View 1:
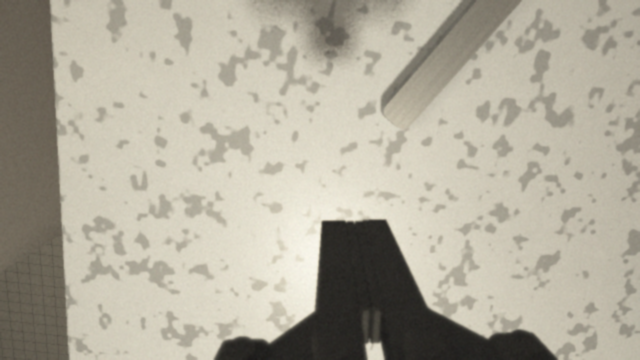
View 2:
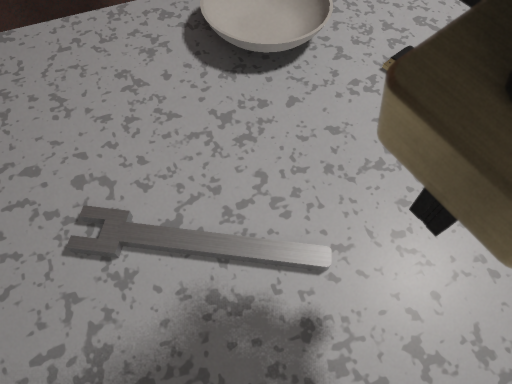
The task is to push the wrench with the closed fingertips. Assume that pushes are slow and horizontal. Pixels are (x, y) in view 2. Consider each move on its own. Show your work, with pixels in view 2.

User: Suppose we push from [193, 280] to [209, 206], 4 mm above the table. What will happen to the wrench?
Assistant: Center of mass: [189, 242]
Looking along the push, its line passes 8 mm right of the center of mass.
Pushing on the right turns it counterclockwise.
Answer: It slides, and turns counterclockwise by about 30° (seen from above).

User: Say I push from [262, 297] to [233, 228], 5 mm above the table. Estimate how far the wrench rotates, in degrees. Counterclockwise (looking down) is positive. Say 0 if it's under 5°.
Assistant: Center of mass: [189, 242]
Looking along the push, its line passes 32 mm right of the center of mass.
Pushing on the right turns it counterclockwise.
Answer: 21
